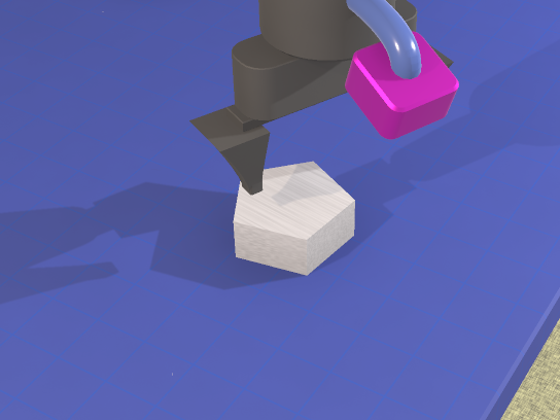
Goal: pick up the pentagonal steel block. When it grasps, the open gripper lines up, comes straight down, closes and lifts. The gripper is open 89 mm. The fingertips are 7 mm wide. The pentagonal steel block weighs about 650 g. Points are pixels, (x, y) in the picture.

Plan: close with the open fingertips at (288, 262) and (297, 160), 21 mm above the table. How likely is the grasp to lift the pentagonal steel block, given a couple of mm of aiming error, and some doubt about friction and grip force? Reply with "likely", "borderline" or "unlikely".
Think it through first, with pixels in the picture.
Way in: clear.
The fingers overlap it by 5 mm from their tips.
Width at the pads: 65 mm
Once gripped, the pads press on it about 20° from head-on.
Weight: about 650 g
Center of mass: (290, 216), 2 mm horizontally from the middle of where it's gripped
The pads can hold that.
Answer: likely
